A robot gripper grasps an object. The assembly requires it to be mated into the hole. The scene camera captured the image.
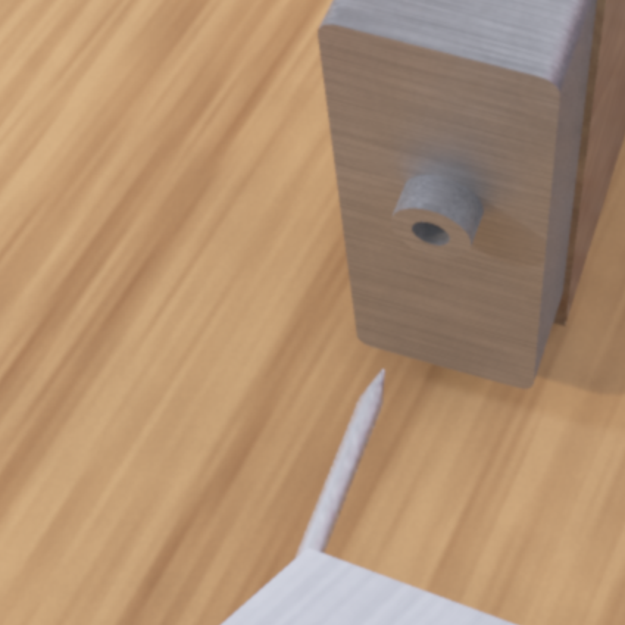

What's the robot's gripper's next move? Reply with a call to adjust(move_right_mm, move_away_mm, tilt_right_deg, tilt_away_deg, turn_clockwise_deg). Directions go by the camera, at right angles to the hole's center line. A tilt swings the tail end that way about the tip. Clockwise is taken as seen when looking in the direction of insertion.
adjust(-0.8, 0.7, 0, 0, 0)
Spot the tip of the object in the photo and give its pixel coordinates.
(383,370)
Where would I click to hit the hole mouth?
(430,233)
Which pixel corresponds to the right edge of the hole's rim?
(449,240)
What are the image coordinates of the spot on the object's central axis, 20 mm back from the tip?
(328,507)
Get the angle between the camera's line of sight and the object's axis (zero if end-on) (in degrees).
66 degrees
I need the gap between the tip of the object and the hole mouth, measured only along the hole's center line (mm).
23 mm
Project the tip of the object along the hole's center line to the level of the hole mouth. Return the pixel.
(437,233)
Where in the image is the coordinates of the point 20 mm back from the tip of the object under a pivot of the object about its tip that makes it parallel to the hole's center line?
(329,507)
